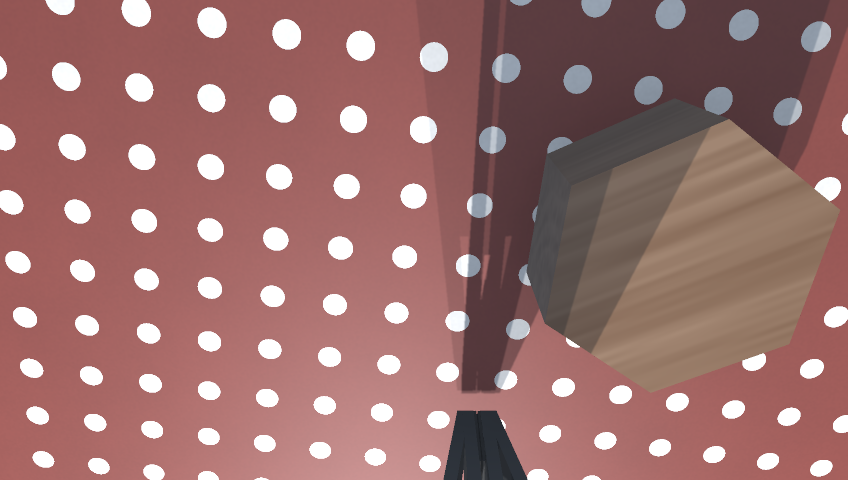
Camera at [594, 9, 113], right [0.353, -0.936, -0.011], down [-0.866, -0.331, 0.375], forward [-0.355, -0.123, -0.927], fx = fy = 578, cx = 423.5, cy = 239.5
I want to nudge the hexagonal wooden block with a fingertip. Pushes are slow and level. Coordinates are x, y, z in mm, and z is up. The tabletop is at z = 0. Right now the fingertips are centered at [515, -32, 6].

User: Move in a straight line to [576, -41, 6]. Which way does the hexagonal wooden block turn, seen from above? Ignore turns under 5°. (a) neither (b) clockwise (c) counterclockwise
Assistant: b
